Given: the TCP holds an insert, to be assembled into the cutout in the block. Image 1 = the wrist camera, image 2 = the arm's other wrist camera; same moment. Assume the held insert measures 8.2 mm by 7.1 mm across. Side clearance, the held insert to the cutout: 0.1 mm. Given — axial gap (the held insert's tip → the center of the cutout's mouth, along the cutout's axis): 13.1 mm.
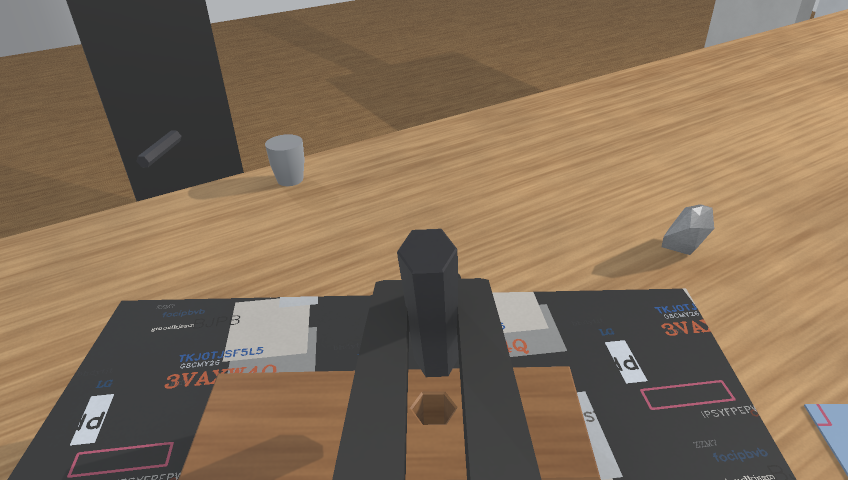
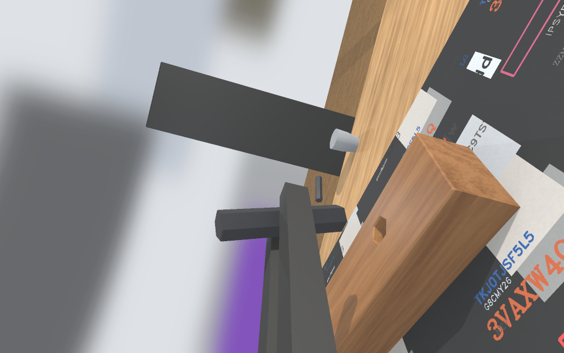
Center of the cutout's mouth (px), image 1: (433, 407)
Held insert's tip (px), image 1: (436, 359)
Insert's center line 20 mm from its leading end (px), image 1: (432, 308)
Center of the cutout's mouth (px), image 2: (379, 230)
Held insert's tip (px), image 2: (339, 217)
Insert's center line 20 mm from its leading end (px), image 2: (278, 221)
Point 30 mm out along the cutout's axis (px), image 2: (284, 207)
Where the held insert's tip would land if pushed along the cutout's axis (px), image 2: (379, 227)
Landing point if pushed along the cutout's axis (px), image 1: (437, 405)
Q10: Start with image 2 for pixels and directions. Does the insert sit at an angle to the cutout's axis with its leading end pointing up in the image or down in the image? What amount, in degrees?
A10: 14° up
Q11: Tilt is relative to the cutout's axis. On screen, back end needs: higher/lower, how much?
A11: Higher, 14°
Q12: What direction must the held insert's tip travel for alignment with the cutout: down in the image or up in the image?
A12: Down
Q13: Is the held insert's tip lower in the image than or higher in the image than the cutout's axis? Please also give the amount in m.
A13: 0.0009 m higher
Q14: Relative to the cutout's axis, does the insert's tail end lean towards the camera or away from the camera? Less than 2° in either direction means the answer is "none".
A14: Towards
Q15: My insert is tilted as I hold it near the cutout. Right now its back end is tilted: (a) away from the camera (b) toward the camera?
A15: b
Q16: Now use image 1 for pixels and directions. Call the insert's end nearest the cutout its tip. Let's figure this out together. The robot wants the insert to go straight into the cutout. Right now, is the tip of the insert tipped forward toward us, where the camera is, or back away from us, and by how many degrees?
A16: Back away from us, 21 degrees.
